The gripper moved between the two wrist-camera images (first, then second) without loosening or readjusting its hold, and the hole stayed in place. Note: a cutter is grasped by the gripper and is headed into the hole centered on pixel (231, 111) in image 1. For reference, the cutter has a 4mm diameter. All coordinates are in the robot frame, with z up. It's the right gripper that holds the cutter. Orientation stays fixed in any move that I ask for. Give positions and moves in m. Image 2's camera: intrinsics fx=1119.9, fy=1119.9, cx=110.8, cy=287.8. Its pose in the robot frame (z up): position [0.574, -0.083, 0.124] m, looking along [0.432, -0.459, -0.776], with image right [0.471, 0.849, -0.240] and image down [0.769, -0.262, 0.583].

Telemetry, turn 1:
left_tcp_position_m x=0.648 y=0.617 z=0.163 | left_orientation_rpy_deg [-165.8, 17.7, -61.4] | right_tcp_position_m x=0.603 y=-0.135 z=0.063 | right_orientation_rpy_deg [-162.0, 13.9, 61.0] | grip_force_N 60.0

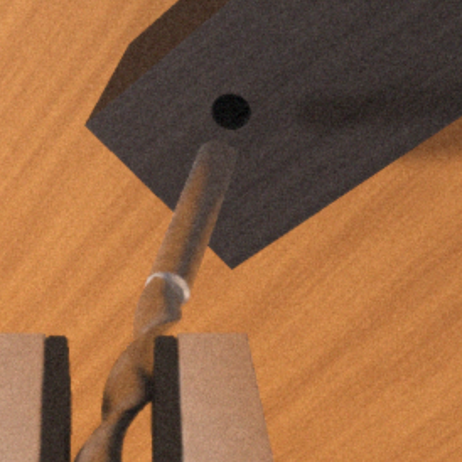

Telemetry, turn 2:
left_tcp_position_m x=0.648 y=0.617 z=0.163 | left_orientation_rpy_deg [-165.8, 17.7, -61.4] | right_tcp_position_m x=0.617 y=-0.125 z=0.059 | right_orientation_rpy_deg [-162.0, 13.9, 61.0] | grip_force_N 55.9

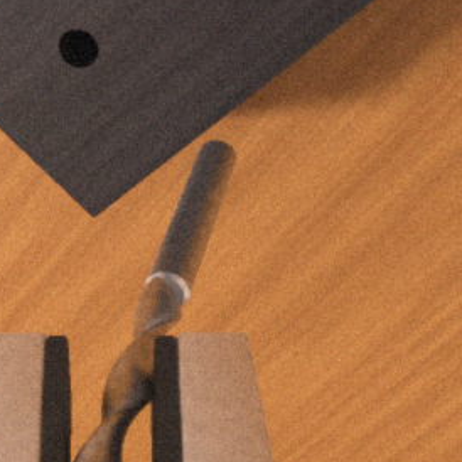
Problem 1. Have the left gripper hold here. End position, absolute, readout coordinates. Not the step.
x=0.648 y=0.617 z=0.163
